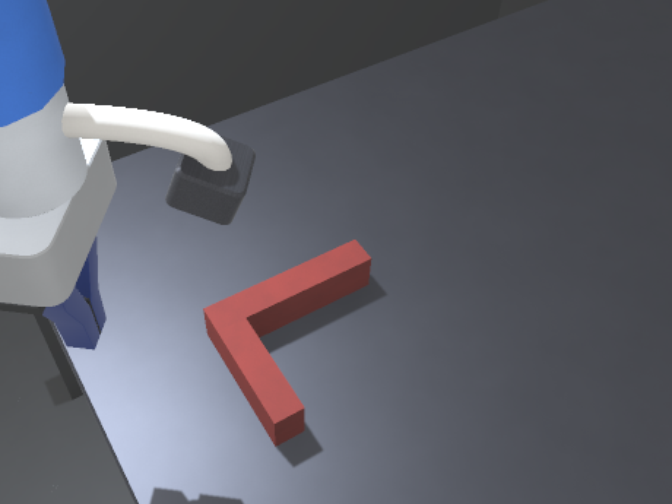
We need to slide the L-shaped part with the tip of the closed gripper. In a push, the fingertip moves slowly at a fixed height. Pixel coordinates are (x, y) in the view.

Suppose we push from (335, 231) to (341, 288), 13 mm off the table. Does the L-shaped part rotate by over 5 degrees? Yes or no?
Yes
